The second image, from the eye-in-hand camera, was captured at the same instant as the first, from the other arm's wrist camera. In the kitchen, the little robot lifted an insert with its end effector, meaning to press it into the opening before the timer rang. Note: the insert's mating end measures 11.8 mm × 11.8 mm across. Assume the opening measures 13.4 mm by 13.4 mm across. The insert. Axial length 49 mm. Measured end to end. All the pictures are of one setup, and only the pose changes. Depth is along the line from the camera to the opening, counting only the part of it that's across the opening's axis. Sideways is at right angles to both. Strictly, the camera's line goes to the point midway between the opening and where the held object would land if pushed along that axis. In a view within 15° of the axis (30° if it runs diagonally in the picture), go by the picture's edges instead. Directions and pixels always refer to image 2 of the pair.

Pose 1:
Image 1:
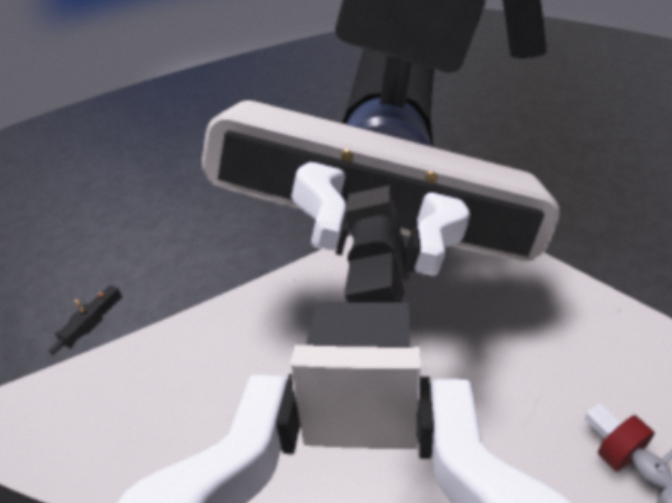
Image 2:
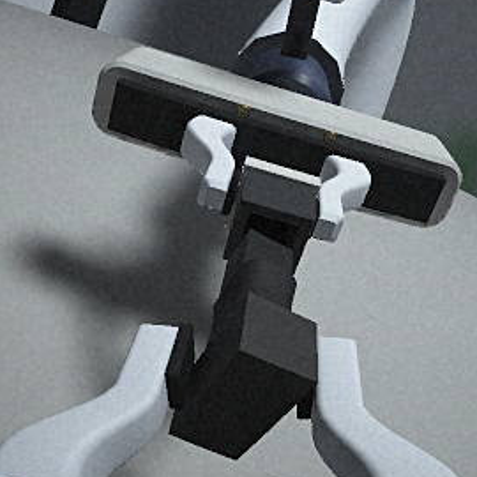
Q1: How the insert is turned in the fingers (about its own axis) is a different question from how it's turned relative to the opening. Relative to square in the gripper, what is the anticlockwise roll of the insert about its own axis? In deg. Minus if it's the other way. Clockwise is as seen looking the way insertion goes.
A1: -28.5
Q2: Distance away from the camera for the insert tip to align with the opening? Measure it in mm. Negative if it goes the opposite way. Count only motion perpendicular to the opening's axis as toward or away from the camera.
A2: +2
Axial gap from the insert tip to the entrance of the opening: 10 mm

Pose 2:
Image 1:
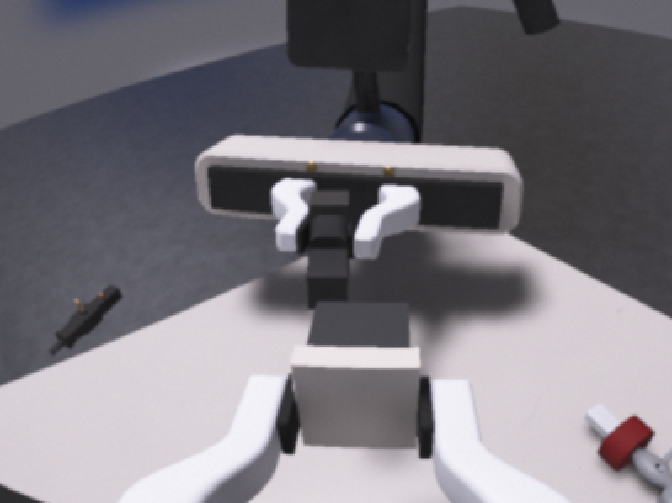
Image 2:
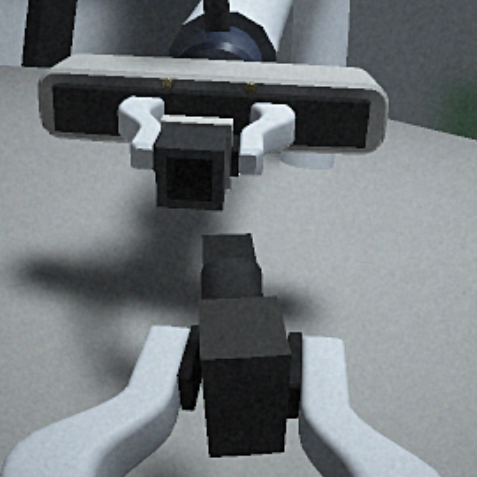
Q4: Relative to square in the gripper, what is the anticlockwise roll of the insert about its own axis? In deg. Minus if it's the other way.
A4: -0.1
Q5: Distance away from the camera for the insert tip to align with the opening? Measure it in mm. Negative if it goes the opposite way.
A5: -4
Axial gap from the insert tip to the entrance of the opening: 29 mm

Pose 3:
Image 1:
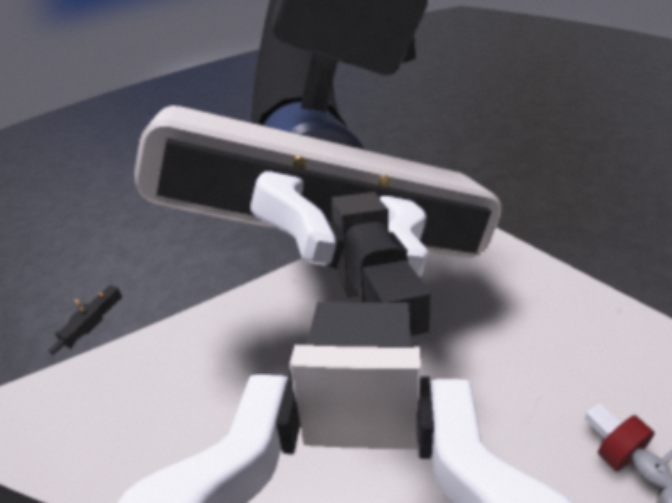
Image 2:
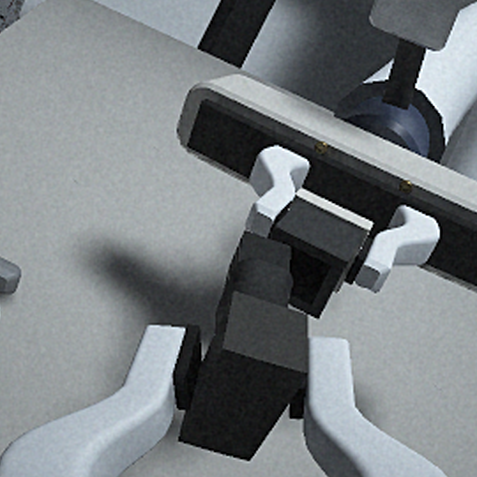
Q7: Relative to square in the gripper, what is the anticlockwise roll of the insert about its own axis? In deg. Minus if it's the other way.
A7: -19.1
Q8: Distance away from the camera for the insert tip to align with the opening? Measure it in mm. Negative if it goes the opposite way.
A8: 0
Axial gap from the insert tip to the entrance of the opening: 4 mm

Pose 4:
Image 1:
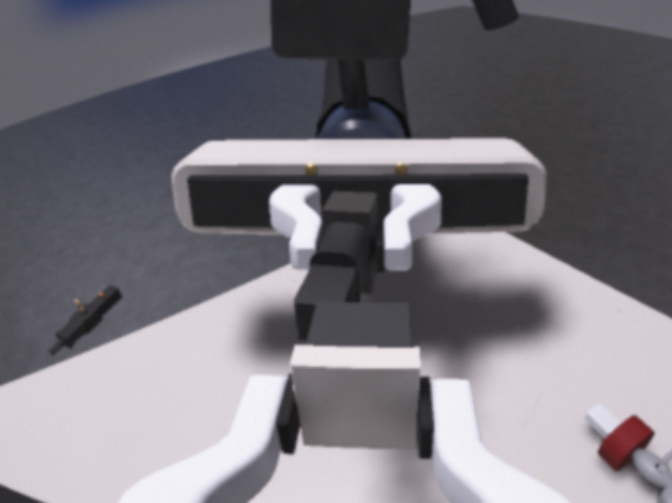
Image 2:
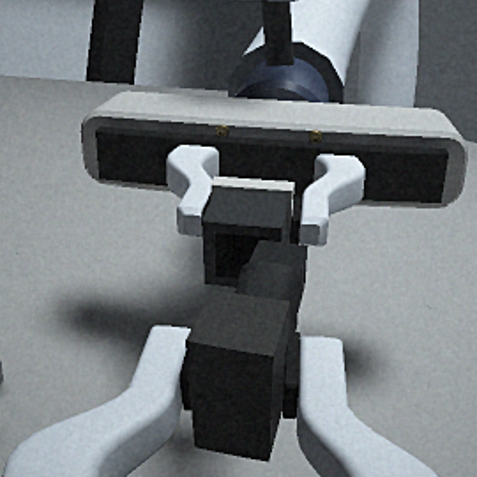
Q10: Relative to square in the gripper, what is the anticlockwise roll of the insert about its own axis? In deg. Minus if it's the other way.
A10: -0.2
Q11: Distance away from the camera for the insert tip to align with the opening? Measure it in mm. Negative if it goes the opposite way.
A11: +3
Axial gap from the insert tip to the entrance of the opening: 3 mm

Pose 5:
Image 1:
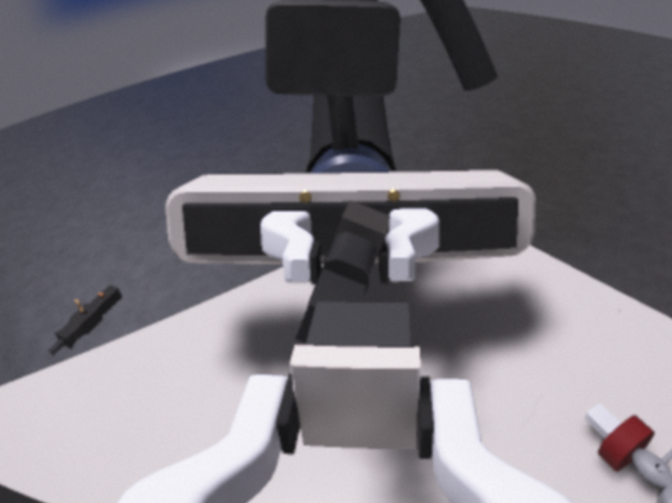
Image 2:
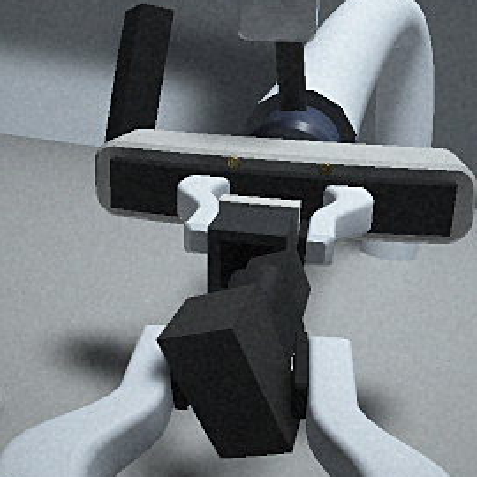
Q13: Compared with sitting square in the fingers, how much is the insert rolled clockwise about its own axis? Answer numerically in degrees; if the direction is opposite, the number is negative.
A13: -22.1
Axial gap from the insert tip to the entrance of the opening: 2 mm
